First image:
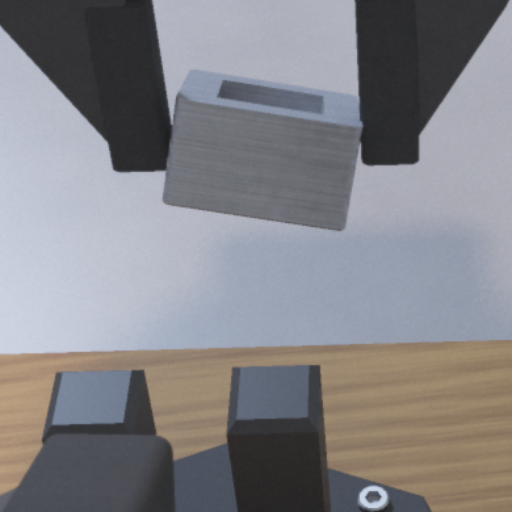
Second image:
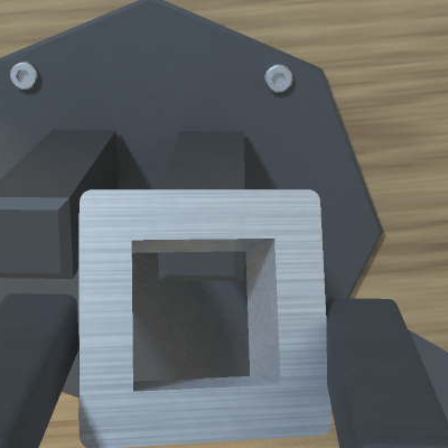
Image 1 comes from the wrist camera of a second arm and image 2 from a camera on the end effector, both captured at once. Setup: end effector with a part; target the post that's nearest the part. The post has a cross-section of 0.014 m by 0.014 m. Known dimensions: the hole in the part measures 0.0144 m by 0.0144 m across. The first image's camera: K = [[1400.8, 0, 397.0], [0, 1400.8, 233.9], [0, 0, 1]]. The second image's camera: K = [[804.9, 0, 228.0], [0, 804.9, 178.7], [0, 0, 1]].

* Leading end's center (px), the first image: [257, 196]
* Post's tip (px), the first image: [273, 392]
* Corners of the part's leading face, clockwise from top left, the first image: [177, 163], [341, 188], [345, 232], [160, 204]
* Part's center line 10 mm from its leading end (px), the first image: [267, 127]
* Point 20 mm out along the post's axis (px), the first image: [263, 299]
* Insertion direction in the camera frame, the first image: [0.02, 0.75, 0.67]
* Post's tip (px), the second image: [200, 244]
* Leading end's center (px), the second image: [186, 314]
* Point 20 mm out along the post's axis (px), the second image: [193, 296]
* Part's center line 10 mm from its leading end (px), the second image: [199, 313]
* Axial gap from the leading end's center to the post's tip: 35.6 mm
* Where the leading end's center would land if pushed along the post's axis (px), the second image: [201, 216]
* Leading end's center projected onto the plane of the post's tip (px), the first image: [275, 369]
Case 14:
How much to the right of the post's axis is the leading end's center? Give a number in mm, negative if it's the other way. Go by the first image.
+0.7
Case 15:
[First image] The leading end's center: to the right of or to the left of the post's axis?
Right
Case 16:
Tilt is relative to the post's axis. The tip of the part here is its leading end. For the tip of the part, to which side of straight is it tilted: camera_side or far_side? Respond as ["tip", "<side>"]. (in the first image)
["tip", "camera_side"]
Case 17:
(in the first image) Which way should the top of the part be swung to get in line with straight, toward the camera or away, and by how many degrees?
Toward the camera, 25°
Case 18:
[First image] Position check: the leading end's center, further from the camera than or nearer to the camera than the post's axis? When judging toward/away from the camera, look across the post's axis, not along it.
Further
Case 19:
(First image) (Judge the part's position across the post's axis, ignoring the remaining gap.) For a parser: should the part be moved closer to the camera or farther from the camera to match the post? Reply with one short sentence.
It should be moved closer to the camera.
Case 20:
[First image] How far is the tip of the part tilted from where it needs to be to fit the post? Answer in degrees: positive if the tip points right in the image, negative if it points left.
-14°
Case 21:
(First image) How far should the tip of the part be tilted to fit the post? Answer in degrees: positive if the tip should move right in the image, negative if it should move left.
+14°
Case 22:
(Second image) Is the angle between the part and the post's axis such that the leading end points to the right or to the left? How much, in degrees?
Left, 8 degrees
